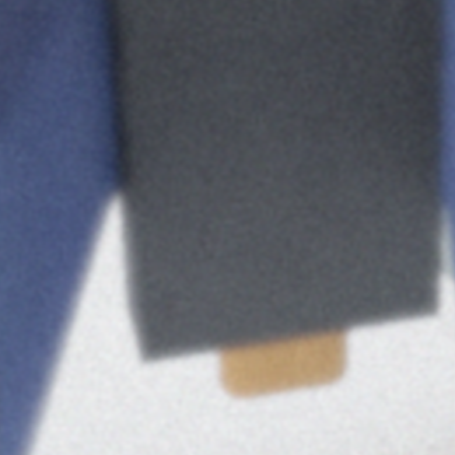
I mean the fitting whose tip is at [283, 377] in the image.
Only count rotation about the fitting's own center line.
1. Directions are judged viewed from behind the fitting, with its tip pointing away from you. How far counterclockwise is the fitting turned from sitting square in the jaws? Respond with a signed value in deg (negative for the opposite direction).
14
